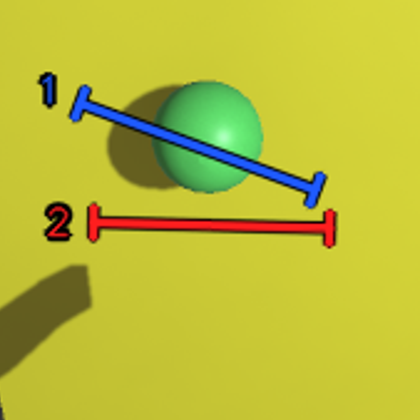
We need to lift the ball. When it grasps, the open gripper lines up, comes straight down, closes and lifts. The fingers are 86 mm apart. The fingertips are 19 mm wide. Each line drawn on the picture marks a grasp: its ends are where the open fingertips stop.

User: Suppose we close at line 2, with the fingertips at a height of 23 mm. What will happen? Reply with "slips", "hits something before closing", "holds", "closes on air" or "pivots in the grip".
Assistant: closes on air
